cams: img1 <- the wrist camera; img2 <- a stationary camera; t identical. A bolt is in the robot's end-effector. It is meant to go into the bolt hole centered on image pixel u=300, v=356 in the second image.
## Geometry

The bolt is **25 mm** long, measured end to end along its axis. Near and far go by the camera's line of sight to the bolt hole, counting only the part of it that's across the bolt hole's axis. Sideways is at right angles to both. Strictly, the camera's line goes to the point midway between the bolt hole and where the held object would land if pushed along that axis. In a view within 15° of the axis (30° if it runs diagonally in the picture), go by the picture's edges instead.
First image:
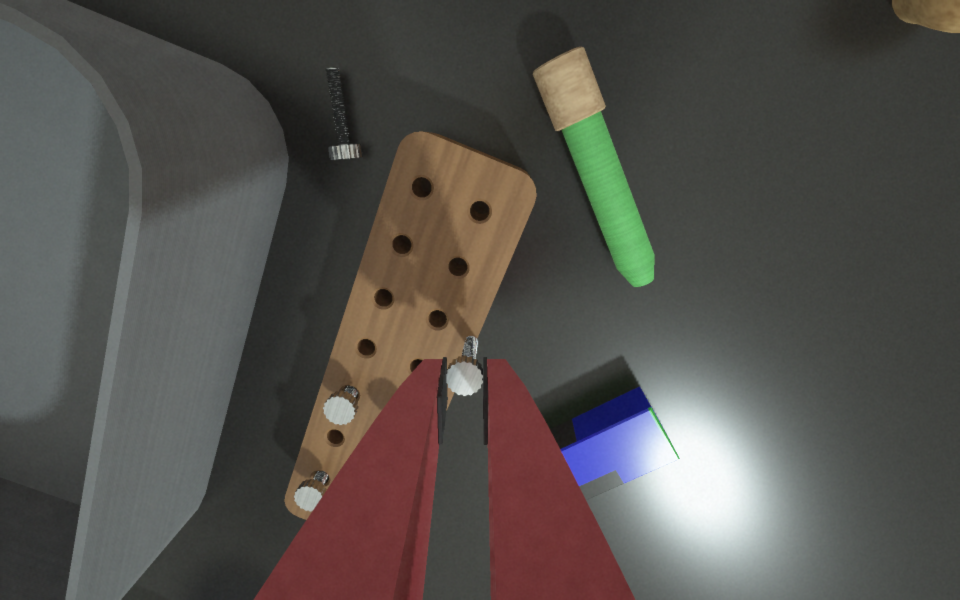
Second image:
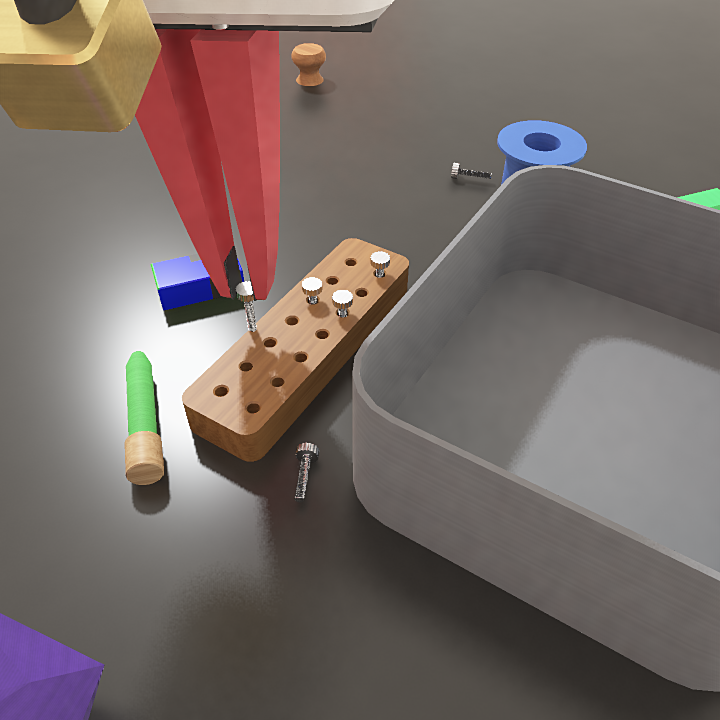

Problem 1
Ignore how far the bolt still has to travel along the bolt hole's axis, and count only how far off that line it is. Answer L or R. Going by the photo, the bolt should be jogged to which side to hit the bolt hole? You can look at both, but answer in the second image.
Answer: R
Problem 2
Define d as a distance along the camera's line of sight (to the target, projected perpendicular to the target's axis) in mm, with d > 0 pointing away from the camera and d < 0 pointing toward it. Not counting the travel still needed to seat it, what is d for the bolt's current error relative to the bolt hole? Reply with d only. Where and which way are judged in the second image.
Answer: 21.1
